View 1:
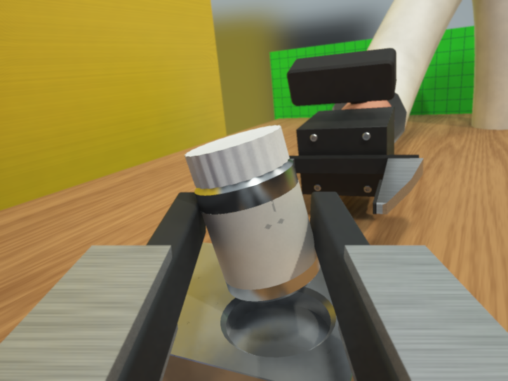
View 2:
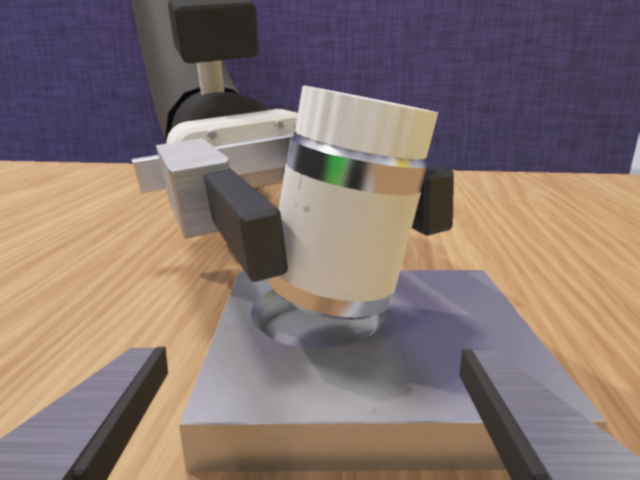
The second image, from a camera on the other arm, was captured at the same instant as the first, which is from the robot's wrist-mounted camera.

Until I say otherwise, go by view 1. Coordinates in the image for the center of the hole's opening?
(277, 315)
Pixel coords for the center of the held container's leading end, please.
(274, 276)
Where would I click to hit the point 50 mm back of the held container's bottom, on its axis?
(238, 161)
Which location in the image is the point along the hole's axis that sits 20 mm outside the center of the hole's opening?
(273, 270)
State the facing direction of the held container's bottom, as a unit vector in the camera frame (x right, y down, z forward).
[0.28, 0.93, 0.25]
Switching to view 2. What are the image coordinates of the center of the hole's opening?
(318, 309)
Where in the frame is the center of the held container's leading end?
(328, 291)
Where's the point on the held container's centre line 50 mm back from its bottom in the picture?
(363, 129)
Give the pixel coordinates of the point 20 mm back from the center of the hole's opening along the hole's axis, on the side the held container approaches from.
(317, 254)
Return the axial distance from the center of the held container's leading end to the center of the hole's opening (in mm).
12 mm
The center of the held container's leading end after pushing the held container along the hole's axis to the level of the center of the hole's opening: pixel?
(328, 323)
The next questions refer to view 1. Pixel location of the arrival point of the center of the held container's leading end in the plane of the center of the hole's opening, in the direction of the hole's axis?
(276, 300)
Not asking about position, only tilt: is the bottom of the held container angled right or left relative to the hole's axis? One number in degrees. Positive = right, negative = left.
11.0
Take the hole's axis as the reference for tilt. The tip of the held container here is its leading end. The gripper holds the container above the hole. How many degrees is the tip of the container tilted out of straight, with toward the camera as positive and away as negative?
+2.3°
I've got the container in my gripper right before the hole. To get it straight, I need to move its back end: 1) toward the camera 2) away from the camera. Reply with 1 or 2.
1
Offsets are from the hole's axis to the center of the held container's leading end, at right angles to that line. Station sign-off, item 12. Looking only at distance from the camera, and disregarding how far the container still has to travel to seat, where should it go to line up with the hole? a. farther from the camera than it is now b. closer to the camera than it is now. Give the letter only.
b
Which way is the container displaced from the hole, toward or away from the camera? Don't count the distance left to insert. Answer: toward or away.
away
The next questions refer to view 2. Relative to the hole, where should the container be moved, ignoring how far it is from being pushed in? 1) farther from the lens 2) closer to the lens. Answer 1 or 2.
1
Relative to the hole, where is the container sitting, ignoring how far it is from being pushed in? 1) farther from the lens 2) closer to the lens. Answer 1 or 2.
2
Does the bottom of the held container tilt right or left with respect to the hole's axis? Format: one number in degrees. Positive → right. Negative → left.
-11.0
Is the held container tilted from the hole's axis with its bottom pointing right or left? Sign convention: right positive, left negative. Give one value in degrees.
-11.0
